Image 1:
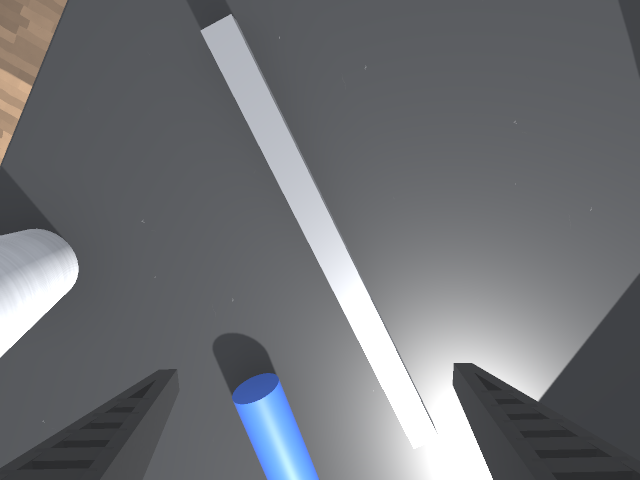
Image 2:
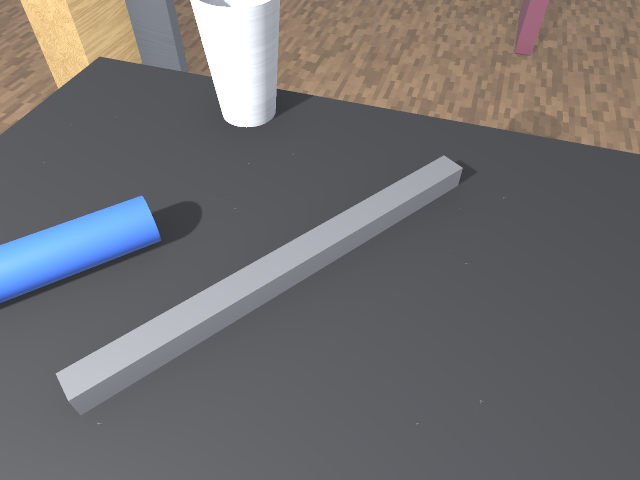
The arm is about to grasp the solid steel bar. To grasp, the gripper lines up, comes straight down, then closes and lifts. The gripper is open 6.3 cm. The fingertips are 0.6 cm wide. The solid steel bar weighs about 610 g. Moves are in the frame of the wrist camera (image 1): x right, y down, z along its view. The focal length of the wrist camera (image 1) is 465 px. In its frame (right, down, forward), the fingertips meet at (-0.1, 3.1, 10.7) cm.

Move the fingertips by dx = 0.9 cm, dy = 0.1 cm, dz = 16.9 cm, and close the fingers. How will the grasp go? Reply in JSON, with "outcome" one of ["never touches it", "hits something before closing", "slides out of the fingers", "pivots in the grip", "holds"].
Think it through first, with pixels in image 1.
Open fingertips: (280, 296) and (387, 294)
Their height above the table: 1.0 cm
Way in: clear.
The fingers overlap it by 0.7 cm from their tips.
Width at the pads: 2.1 cm
Once gripped, the pads press on it about 20° from head-on.
Weight: about 610 g
Center of mass: (333, 254), 2.7 cm horizontally from the middle of where it's gripped
That's more twist than the pads can resist.
Answer: {"outcome": "pivots in the grip"}
